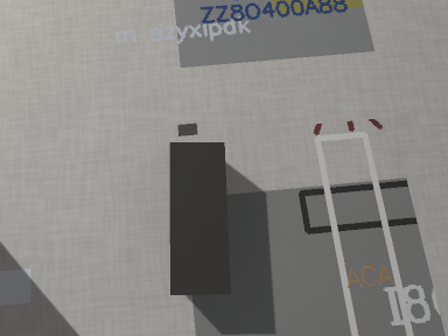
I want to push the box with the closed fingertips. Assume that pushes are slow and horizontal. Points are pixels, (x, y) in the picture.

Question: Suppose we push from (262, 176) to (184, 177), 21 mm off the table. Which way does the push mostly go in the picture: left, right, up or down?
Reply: left

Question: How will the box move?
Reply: It slides, and turns counterclockwise by about 45° (seen from above).
